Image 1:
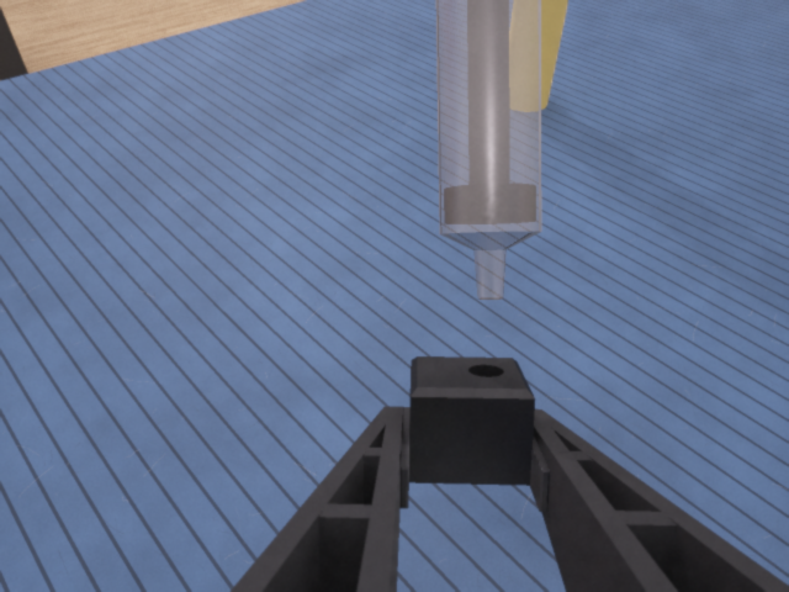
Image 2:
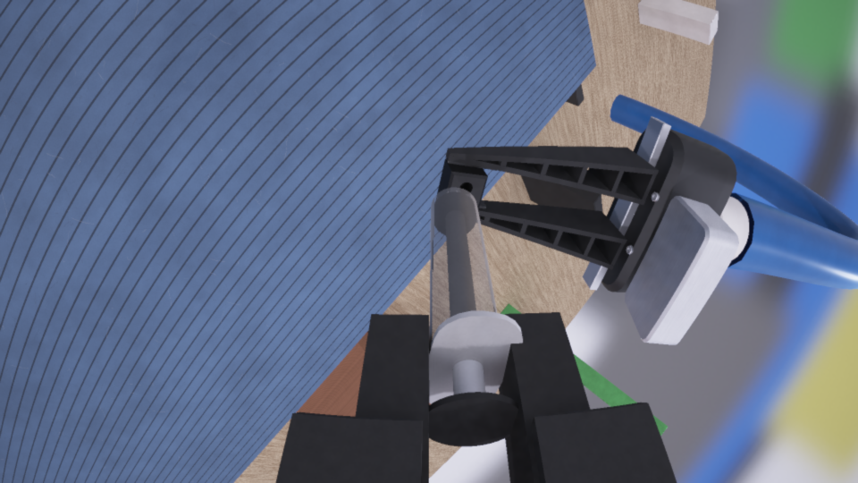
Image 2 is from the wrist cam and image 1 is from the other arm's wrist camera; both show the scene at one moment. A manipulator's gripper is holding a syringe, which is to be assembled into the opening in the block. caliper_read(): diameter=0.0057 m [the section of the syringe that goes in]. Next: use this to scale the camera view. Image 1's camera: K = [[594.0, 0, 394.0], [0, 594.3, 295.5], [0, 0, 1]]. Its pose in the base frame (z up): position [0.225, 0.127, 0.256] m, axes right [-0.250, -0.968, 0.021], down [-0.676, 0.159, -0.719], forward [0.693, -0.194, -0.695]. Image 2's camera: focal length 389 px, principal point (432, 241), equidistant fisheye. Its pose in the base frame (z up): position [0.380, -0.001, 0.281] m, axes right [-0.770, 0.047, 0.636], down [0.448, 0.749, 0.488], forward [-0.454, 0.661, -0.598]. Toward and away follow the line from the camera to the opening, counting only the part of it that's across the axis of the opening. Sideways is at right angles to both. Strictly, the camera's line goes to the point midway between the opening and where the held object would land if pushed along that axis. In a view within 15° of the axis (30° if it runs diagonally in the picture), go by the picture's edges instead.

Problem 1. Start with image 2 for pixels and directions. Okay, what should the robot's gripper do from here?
Tilt the syringe's rear end 8° to the right and 4° away from the viewer, pivoting on its tip. Move the syringe 6.2 mm to the right and 6.2 mm away from the viewer. Then slide it straight in.

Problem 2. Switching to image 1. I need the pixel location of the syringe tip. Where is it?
(490, 298)

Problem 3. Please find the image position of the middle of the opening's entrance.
(486, 370)

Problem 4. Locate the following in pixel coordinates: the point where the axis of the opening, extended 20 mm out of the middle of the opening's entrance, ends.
(490, 253)

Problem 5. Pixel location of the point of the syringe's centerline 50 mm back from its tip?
(487, 9)

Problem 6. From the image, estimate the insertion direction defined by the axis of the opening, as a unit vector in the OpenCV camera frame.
[0.00, 0.97, 0.23]

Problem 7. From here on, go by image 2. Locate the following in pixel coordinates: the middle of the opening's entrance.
(466, 188)

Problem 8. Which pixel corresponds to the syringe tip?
(452, 194)

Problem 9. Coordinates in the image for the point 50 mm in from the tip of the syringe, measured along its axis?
(459, 270)

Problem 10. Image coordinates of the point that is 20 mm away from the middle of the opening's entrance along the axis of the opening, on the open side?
(477, 210)

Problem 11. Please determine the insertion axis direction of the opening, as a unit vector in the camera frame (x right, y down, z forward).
[-0.16, -0.56, 0.81]

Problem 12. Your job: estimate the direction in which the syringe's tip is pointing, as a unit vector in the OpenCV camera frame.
[0.00, -0.56, 0.83]

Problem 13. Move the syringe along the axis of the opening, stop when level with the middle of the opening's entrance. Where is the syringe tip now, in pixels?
(447, 183)

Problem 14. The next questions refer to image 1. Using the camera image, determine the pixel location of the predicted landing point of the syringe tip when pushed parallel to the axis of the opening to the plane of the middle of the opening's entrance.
(488, 353)

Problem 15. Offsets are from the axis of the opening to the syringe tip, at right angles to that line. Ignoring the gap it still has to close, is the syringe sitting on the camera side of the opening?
No
